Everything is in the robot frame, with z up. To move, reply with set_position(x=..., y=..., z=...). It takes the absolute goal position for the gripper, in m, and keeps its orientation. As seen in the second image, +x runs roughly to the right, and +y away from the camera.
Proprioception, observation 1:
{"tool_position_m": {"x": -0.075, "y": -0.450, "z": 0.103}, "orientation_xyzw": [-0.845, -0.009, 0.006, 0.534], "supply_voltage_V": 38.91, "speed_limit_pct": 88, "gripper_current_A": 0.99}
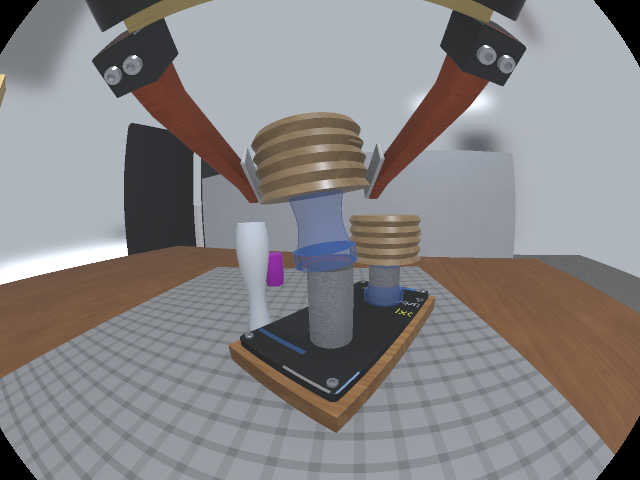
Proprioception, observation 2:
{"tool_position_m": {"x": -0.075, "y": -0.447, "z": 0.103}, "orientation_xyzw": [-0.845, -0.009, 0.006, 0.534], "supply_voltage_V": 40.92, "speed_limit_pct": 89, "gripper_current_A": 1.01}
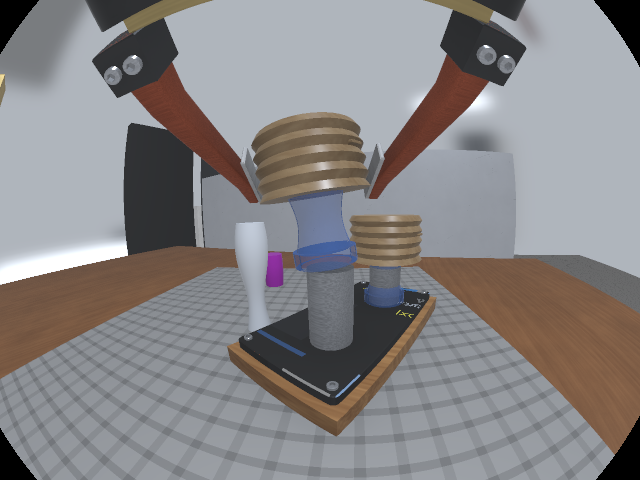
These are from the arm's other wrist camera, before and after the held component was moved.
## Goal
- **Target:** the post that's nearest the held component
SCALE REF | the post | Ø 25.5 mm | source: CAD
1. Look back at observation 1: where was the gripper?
{"x": -0.075, "y": -0.450, "z": 0.103}
